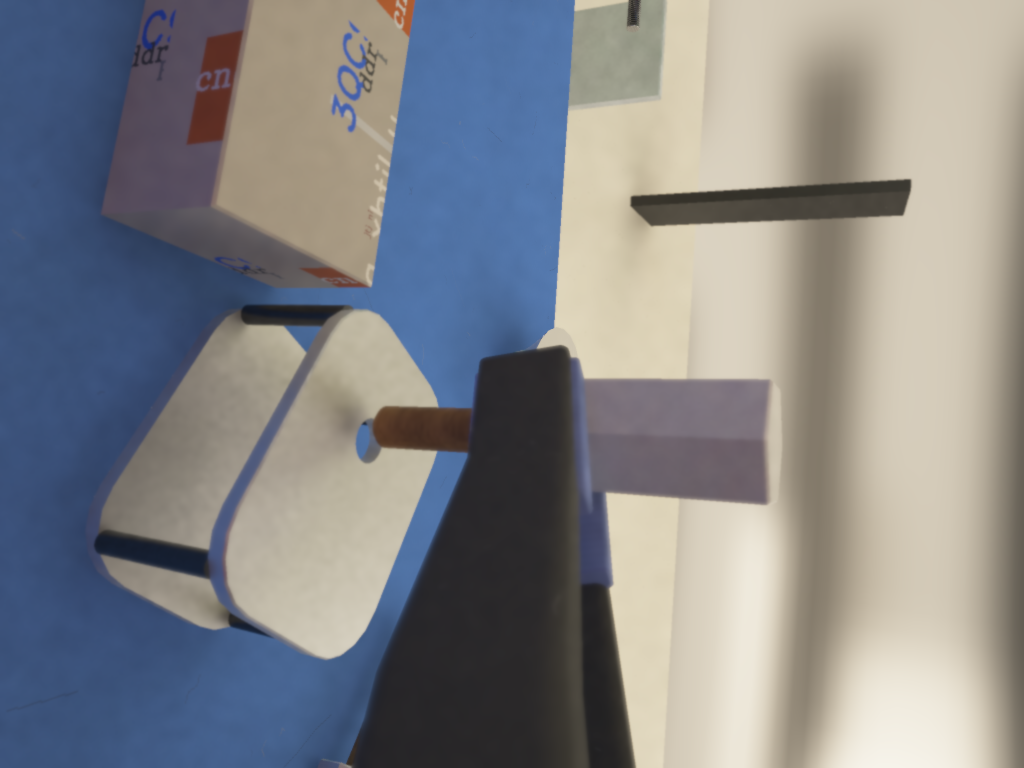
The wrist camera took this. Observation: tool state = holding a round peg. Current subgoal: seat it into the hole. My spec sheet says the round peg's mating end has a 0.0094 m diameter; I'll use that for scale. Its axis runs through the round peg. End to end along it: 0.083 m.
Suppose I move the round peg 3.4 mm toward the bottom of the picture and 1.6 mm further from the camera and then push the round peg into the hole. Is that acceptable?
Not yet. Tilt the round peg's back end 2° toward the bottom of the picture, pivoting on its tip. Then make that move, and push it straight in.
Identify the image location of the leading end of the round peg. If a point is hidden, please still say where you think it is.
(380,426)
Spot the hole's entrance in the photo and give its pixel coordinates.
(369,440)
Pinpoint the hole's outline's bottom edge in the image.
(367,463)
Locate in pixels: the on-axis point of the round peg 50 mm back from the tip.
(592,435)
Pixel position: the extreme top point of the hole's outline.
(372,418)
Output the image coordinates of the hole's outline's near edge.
(355,439)
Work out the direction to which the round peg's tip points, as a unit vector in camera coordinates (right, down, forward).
[-0.90, -0.01, 0.44]
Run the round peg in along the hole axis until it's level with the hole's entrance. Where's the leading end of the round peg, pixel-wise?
(367,425)
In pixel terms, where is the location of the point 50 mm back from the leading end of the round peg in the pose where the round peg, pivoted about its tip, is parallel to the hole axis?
(593,446)
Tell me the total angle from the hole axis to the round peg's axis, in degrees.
3°
